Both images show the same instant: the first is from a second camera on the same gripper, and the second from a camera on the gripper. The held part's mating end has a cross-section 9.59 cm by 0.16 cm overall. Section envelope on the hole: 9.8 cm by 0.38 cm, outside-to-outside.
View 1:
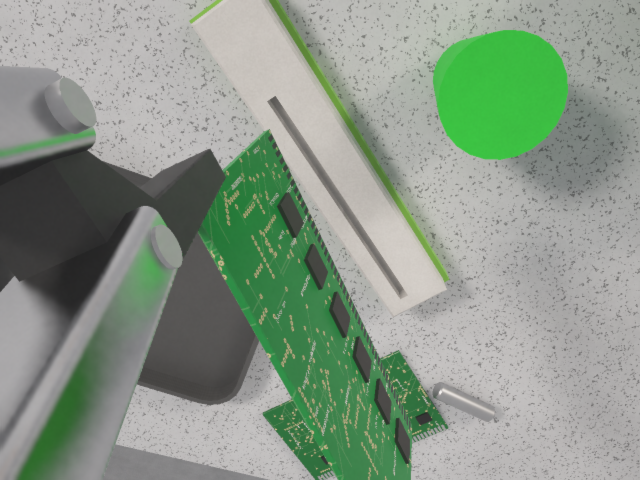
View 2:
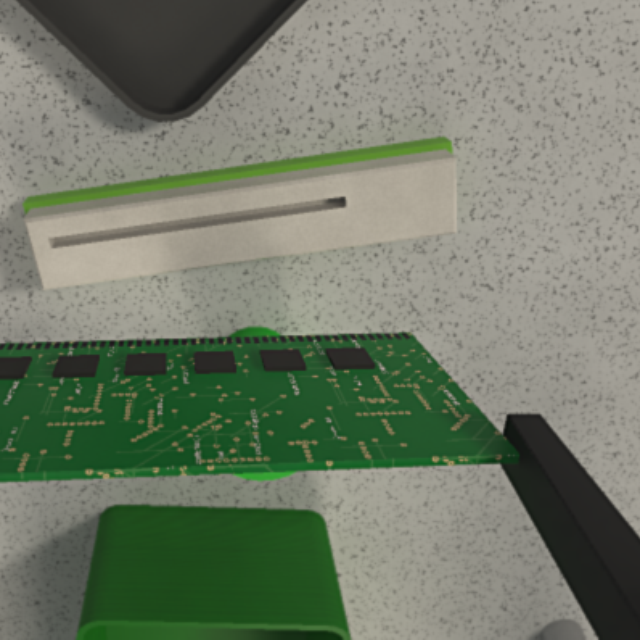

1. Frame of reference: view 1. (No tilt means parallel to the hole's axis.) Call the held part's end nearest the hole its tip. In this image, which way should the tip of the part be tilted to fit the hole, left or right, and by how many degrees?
Left, 8 degrees
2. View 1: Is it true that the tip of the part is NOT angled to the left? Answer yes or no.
yes
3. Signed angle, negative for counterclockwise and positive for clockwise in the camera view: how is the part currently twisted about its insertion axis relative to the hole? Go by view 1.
8°
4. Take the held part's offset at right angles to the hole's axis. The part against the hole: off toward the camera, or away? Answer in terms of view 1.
toward the camera
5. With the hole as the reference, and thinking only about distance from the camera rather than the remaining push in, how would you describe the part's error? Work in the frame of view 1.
Closer to the camera than the target
